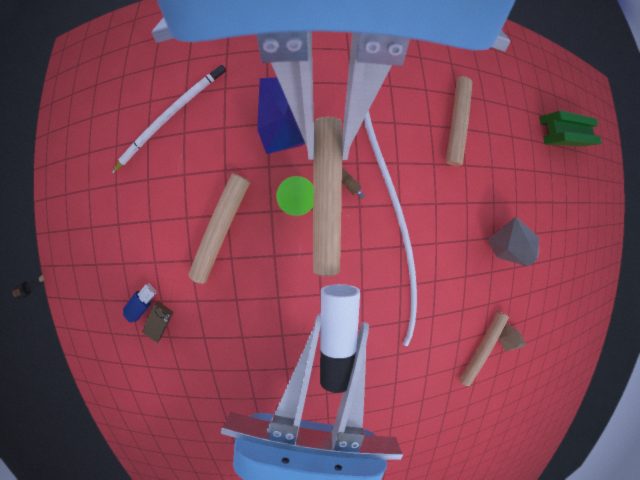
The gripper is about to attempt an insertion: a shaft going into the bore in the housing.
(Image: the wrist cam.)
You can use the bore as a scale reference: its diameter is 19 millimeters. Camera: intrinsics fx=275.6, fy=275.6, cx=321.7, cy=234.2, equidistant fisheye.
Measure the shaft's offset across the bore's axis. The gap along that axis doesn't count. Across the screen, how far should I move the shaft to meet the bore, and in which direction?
9 mm to the right
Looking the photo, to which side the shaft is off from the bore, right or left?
Left
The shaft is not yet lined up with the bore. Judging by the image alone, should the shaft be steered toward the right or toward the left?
Toward the right
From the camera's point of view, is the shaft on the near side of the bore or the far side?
The far side.
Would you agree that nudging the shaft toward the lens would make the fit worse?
No
